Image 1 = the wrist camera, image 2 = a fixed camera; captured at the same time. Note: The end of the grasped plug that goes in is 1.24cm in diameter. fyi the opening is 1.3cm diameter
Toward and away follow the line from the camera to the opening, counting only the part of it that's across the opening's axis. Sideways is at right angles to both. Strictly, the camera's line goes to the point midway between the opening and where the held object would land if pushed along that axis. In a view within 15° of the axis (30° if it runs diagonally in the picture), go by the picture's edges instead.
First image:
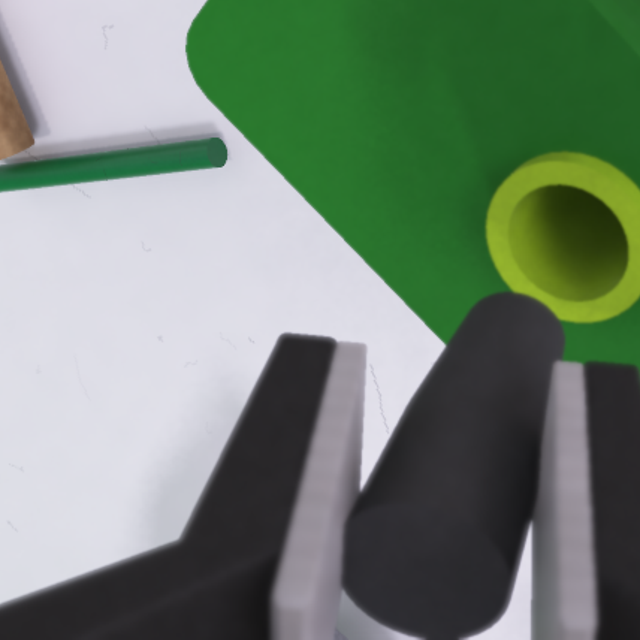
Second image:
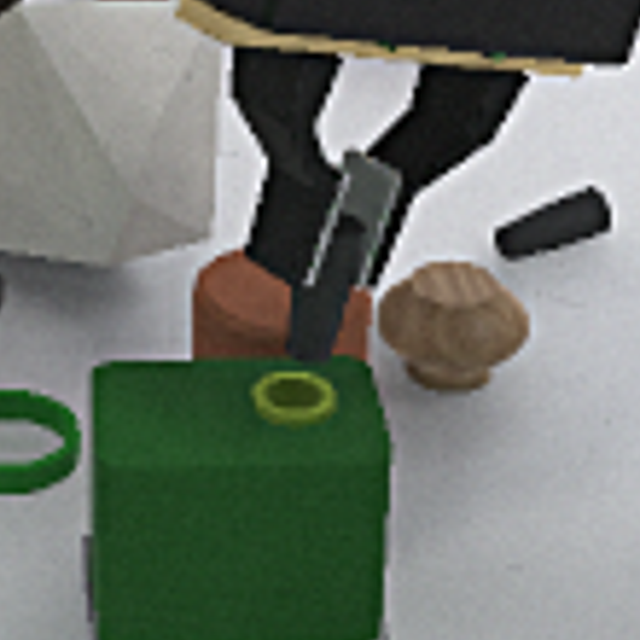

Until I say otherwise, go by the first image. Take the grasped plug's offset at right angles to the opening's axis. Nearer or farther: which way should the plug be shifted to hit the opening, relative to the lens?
Nearer
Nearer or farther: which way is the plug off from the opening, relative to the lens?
Farther
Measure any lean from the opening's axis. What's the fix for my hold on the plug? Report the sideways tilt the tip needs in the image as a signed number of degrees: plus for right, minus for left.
10.0°
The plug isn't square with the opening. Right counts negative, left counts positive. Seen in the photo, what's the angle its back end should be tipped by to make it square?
10.0°
